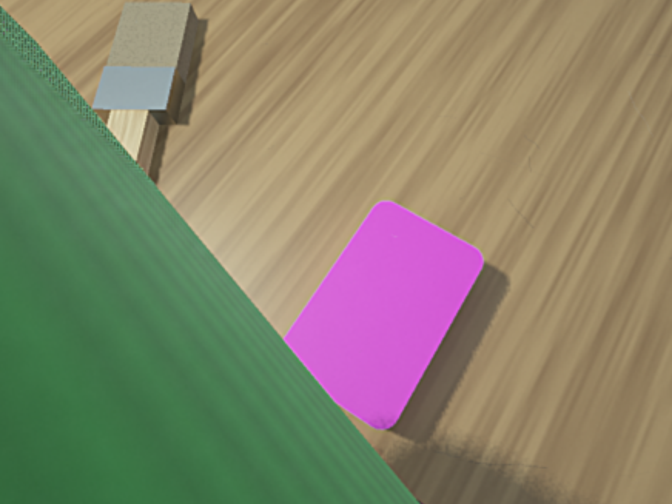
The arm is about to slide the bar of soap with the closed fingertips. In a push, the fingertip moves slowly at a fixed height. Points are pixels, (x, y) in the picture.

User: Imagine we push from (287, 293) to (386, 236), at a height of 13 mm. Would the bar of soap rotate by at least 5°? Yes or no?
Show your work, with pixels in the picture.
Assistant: In the picture, it goes mostly right.
The center of mass is at (383, 310).
The push's line passes above the center of mass.
Pushing right, above the center of mass, turns it clockwise.
Answer: Yes
